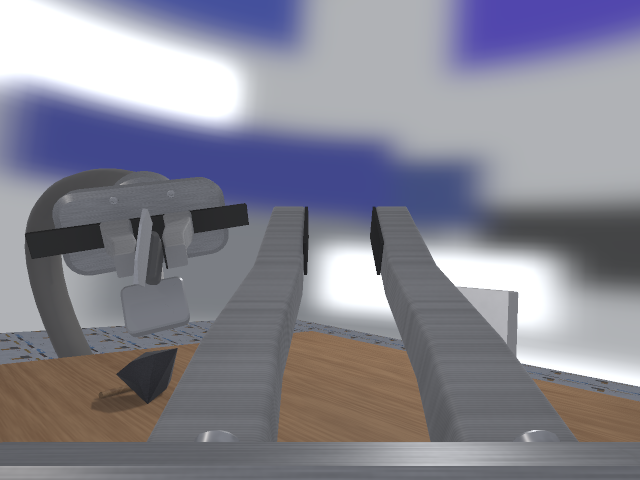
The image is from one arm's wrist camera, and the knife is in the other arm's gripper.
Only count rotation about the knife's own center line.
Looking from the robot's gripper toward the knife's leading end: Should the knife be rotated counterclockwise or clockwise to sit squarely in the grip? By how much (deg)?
clockwise, 16°
